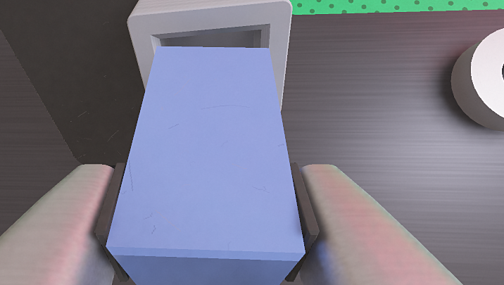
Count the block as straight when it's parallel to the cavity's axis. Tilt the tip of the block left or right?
Left
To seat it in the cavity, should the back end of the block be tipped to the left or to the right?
right
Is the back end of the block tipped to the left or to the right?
left
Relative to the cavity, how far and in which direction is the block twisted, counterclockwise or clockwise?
It's twisted 5° clockwise.
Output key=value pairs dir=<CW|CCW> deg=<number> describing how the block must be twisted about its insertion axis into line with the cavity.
dir=CCW deg=5
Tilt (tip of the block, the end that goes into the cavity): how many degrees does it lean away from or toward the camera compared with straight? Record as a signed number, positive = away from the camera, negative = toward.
-9°
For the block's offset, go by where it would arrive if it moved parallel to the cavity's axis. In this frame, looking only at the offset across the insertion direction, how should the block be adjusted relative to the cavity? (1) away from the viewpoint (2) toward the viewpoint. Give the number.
1
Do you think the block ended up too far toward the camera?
Yes
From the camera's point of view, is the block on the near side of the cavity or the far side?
The near side.
